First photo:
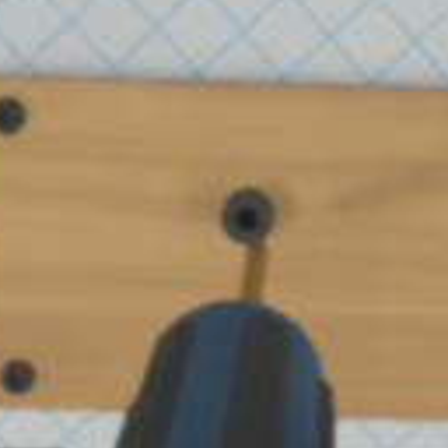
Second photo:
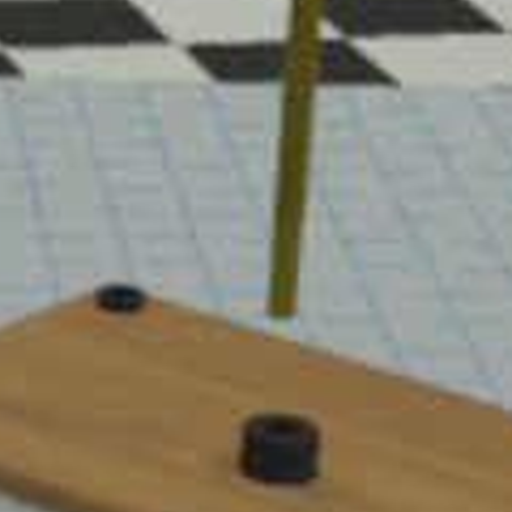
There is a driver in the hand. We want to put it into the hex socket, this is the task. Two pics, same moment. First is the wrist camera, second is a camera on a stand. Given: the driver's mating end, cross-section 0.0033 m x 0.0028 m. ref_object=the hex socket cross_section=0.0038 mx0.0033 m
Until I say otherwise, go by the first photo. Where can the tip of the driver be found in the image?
x=258, y=249
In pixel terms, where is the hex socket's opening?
x=247, y=219
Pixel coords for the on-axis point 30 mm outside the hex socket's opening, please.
x=231, y=262
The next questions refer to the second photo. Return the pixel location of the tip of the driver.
x=281, y=315
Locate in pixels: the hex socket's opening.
x=281, y=426
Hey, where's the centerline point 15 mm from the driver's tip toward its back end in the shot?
x=292, y=170
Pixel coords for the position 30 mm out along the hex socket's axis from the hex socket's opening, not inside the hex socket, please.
x=300, y=140
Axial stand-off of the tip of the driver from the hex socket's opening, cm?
1.06 cm
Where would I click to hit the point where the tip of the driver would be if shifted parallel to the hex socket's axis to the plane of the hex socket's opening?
x=274, y=414
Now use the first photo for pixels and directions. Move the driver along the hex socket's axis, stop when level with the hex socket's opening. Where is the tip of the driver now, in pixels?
x=262, y=234
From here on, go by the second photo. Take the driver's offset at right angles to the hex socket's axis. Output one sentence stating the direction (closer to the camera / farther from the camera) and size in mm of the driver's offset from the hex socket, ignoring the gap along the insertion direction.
The driver is 3.1 mm farther from the camera.
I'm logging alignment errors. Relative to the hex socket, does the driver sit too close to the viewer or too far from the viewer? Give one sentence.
It sits too far from the viewer.
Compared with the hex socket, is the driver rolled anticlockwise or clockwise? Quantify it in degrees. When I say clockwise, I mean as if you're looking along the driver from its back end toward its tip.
Unclear from this view: somewhere between 7° clockwise and 30° anticlockwise. I'd look again from closer, or from another side.
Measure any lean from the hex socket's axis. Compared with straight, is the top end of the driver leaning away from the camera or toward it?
Away
